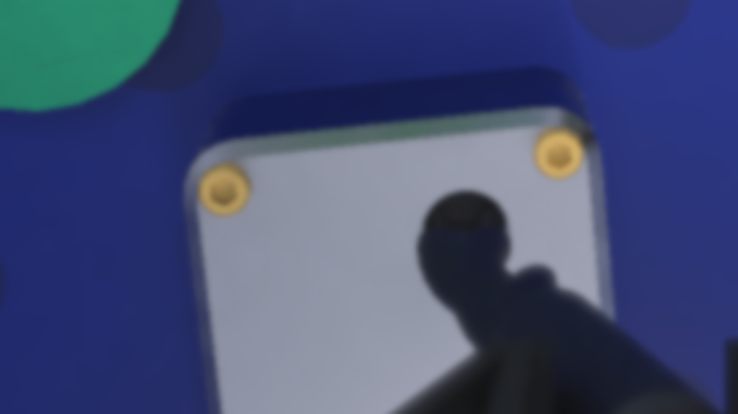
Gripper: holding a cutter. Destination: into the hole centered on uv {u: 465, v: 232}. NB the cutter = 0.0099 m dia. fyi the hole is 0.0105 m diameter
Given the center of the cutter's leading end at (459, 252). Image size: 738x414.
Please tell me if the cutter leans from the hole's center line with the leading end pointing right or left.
left

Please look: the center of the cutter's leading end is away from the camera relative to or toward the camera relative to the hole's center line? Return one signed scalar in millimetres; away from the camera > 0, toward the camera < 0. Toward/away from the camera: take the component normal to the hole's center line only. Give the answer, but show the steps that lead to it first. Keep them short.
Leading end at (459, 252), hole at (465, 232)
Gap along the axis ≈ 37.5 mm
Pushed straight in, it lands at (456, 159)
Its miss has a component of 74.3 px toward the camera
Scale that way ≈ 7.61 px/mm
Offset = 74.3 / 7.61 = 9.8 mm
=> -9.8

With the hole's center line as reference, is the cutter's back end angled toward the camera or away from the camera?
toward
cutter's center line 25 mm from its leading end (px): (498, 292)
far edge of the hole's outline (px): (467, 272)
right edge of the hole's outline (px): (506, 230)
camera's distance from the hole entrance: 25.4 cm
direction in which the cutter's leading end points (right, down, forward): [-0.27, 0.01, 0.96]
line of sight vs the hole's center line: 18°
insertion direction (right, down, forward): [-0.14, -0.15, 0.98]
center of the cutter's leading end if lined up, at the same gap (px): (470, 338)
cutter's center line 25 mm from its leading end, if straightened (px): (463, 335)
